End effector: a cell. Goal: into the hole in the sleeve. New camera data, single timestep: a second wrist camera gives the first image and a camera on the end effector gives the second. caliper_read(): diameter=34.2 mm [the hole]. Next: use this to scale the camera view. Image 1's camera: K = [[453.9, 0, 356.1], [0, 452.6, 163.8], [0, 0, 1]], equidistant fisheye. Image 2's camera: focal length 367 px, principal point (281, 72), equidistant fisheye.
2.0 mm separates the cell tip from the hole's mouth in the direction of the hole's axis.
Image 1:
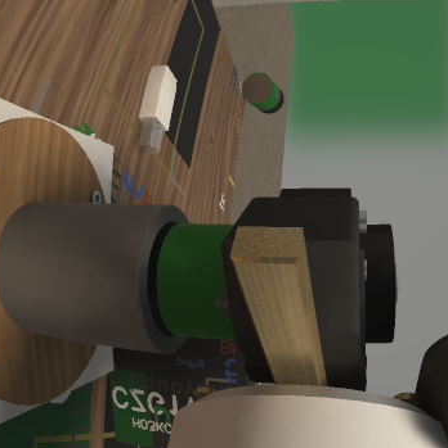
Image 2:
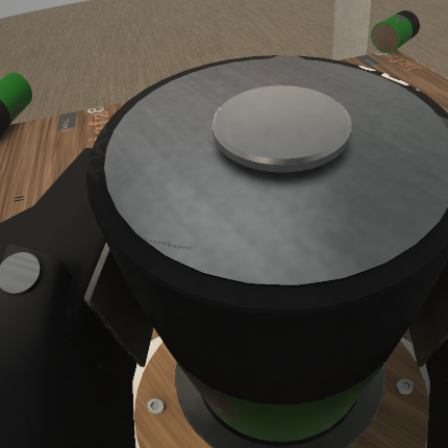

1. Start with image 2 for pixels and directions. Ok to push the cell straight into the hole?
Yes. It's lined up and straight, so slide it straight in.
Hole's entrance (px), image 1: (172, 279)
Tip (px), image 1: (179, 279)
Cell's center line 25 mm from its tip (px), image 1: (262, 283)
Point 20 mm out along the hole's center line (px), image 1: (237, 282)
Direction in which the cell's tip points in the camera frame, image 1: [-1.00, 0.01, 0.01]
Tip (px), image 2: (280, 368)
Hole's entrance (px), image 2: (280, 372)
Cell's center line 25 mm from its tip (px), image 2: (281, 321)
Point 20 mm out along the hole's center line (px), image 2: (279, 338)
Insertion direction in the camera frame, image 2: [0.00, 0.90, 0.44]
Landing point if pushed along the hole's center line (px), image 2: (280, 371)
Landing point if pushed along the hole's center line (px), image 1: (173, 279)
